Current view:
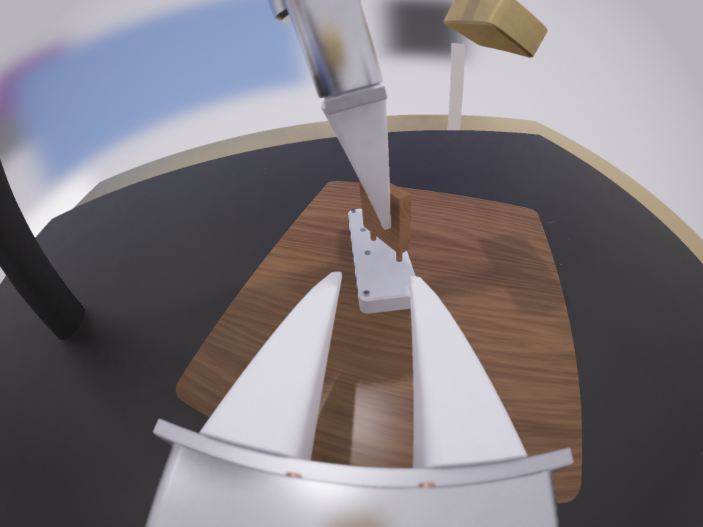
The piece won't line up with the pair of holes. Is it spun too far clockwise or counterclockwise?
It's spun 28° too far counterclockwise.
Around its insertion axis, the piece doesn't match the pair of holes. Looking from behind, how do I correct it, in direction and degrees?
Clockwise by 28°
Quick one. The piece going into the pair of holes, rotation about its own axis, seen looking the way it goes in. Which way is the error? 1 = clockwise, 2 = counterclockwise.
2
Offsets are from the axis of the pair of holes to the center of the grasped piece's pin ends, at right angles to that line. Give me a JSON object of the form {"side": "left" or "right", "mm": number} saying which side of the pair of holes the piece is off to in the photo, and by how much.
{"side": "right", "mm": 16.8}
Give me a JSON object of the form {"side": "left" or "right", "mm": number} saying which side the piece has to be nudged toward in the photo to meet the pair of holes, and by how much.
{"side": "left", "mm": 16.8}
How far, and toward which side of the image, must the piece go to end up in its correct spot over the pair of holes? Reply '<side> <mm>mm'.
left 16.8mm
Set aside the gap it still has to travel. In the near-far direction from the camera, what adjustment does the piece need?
Move it farther from the camera.
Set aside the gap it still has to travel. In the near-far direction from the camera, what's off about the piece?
It's too near the camera.
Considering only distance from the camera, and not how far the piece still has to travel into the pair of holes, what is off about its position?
It is too close to the camera
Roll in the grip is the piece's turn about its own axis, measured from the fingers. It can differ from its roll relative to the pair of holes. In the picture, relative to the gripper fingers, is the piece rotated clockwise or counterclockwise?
It's rotated counterclockwise.
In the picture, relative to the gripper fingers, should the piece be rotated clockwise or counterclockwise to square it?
It should be rotated clockwise.
